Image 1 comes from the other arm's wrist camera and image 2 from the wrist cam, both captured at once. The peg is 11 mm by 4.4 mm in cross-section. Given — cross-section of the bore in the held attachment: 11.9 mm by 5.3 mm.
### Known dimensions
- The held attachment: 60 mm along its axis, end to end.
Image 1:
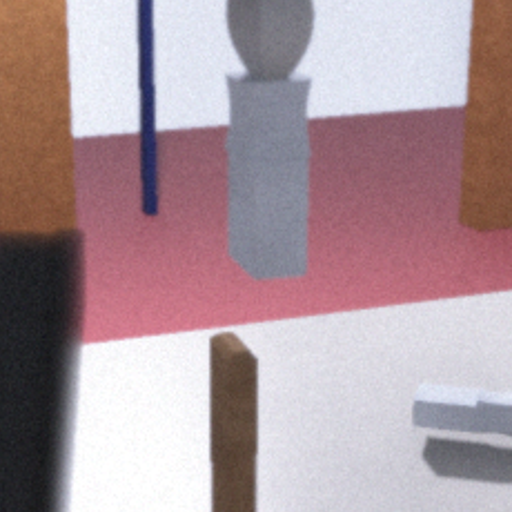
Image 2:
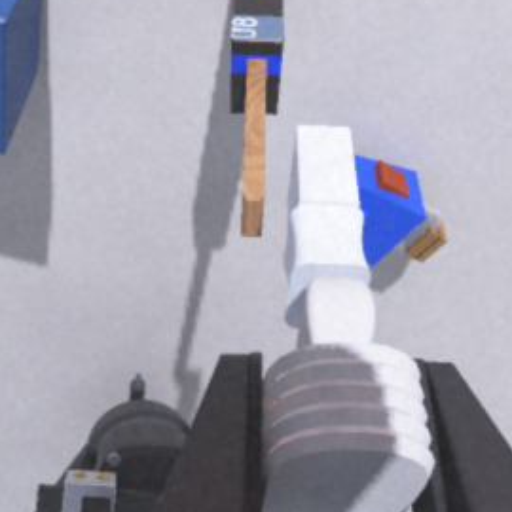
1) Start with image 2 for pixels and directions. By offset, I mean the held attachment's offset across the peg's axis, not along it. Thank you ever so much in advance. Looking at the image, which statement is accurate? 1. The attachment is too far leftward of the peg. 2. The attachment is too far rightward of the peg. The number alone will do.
2

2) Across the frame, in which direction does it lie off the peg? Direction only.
right

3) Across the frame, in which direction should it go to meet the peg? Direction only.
left

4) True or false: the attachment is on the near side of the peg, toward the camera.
True
